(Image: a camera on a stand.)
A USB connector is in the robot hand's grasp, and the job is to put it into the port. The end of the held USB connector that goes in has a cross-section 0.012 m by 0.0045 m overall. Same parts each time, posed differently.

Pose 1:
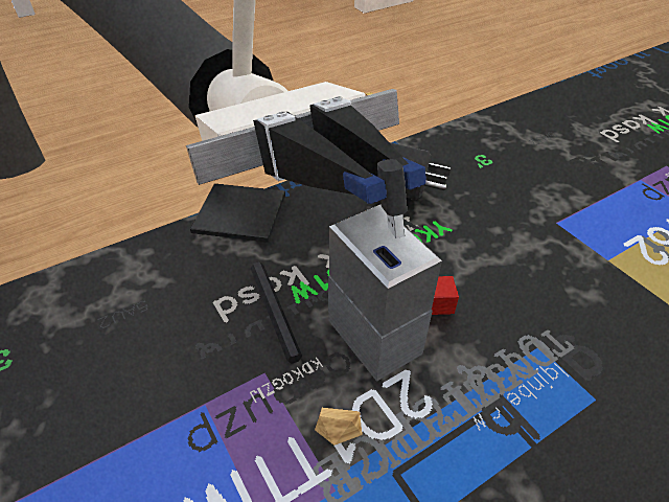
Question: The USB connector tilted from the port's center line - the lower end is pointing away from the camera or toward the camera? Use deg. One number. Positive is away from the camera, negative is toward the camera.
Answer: -14
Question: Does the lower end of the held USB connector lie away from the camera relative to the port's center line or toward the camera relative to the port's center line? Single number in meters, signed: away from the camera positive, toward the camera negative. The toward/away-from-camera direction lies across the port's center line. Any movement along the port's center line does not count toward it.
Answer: 0.0043
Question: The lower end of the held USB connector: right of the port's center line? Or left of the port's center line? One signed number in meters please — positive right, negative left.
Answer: 0.0029
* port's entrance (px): (387, 257)

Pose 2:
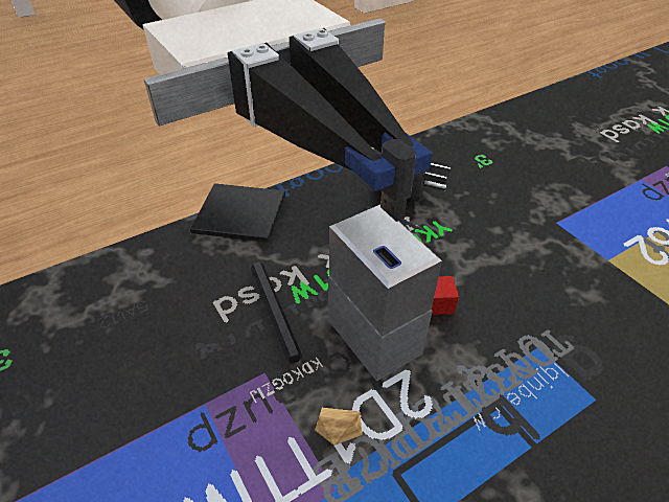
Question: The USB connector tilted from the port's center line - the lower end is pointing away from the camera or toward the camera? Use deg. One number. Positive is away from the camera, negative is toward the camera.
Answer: 0
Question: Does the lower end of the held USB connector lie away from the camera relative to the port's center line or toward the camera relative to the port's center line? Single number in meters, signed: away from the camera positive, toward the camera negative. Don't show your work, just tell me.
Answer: 0.0000
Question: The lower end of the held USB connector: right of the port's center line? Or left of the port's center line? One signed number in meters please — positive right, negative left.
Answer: 0.0000
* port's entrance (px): (387, 257)

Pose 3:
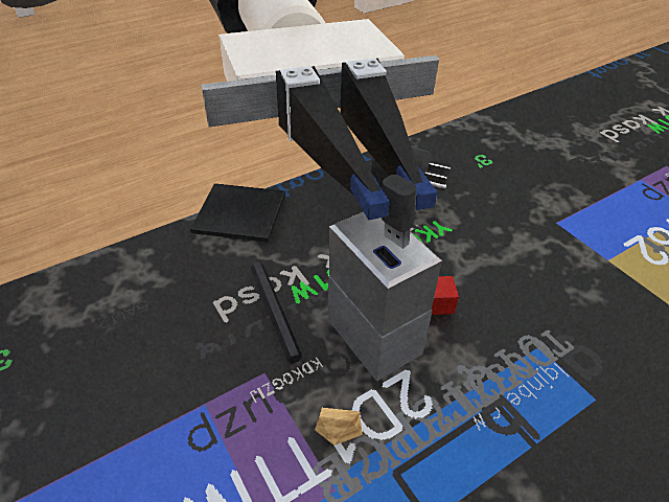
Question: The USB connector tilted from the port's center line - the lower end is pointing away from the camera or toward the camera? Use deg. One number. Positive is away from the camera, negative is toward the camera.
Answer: 3
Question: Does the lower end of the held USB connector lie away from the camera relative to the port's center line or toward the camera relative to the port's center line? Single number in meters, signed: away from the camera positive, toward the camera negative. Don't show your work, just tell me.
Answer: 0.0007
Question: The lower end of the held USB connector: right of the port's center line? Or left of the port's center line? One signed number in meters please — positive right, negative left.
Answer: 0.0034
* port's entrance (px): (387, 257)

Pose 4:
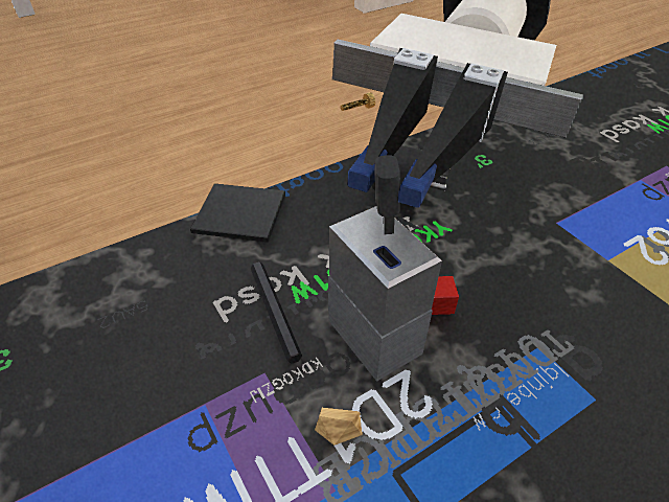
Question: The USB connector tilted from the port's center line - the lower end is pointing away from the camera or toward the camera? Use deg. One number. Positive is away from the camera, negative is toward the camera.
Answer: 4
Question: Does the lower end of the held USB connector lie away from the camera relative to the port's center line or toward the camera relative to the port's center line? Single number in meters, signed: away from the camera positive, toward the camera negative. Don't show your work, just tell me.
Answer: -0.0012
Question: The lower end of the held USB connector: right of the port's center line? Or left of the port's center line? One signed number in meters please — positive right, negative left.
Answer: -0.0014
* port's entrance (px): (387, 257)

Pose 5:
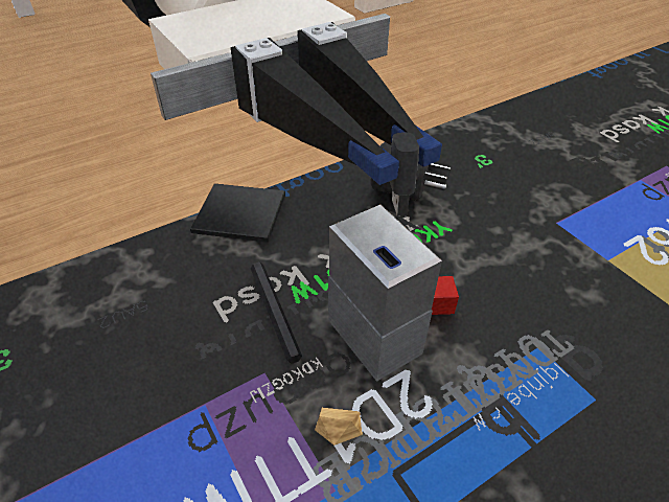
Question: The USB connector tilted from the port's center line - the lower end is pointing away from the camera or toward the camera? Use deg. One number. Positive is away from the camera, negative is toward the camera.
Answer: -2
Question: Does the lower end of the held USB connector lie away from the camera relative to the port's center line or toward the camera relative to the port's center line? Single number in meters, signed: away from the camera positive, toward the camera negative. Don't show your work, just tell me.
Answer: 0.0022
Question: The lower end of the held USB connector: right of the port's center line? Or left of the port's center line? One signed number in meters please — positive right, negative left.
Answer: 0.0030
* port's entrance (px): (387, 257)

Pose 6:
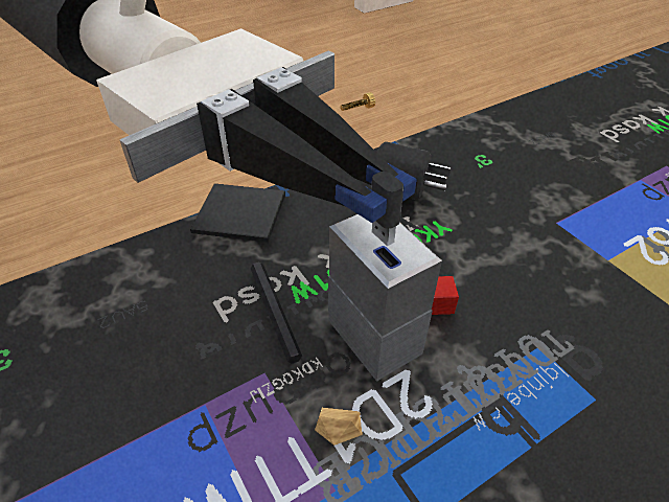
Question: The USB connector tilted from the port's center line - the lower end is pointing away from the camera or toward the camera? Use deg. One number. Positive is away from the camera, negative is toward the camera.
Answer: 0
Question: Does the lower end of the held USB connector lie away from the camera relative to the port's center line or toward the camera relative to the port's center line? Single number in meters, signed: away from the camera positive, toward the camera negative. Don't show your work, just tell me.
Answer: 0.0046
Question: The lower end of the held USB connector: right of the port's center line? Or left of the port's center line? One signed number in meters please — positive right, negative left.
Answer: -0.0030
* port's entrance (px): (387, 257)

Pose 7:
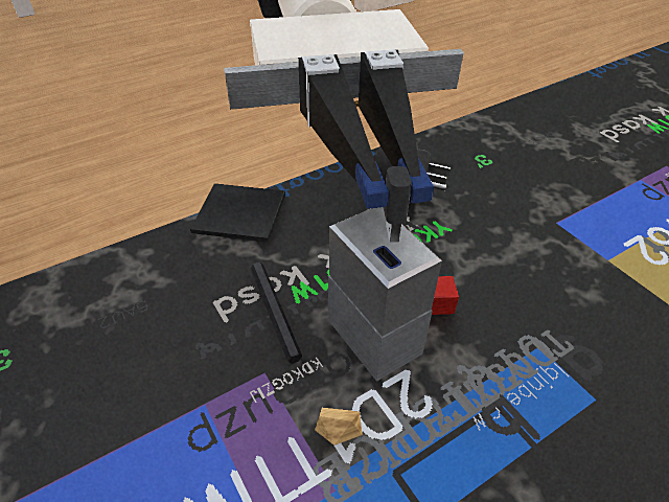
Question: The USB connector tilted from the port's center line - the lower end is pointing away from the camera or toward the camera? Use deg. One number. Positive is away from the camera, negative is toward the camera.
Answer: 0
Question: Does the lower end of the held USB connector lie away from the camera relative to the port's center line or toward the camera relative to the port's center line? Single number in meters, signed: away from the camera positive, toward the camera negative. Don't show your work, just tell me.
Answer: 0.0043
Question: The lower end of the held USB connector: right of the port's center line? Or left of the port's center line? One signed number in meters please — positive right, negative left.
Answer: 0.0012
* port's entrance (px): (387, 257)

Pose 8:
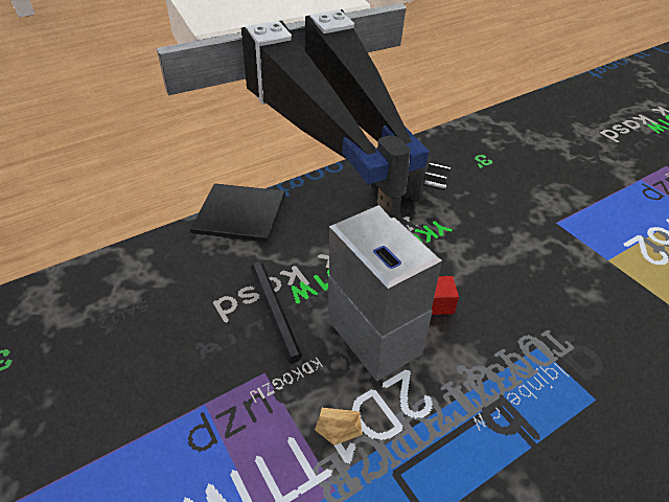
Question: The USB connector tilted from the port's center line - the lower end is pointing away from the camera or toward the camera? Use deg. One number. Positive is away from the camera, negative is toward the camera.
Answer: -1
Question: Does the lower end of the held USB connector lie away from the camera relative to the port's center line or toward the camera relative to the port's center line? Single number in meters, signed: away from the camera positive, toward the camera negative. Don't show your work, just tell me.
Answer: 0.0021
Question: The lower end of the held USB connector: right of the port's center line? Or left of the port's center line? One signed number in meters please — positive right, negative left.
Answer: -0.0018
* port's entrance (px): (387, 257)
